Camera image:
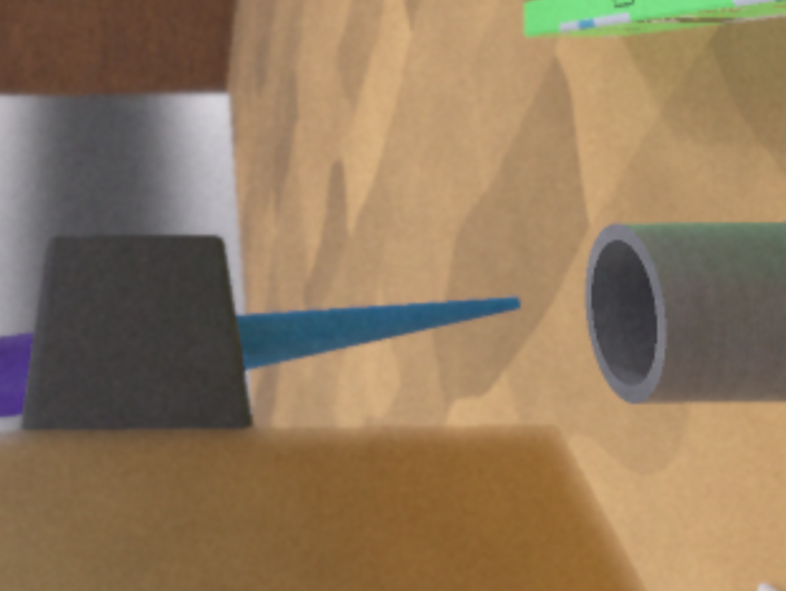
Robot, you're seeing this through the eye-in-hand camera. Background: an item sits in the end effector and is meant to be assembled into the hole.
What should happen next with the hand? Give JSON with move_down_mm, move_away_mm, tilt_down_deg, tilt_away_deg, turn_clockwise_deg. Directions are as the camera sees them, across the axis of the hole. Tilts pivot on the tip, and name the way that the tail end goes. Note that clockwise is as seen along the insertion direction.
{"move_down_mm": 1.0, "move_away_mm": -15.2, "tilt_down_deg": -7, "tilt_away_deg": -5, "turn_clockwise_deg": 0}
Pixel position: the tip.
[518, 302]
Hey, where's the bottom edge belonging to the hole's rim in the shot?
[629, 386]
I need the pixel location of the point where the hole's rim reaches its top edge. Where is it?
[614, 240]
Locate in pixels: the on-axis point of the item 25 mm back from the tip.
[295, 334]
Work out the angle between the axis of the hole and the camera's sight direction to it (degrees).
66
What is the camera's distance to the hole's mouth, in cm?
11.6 cm
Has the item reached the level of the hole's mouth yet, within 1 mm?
no
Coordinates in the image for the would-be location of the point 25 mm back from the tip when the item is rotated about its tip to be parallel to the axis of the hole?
[294, 305]
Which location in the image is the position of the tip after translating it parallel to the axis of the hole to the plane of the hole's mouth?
[560, 302]
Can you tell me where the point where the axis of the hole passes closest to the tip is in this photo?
[574, 312]
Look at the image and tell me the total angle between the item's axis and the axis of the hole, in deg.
9
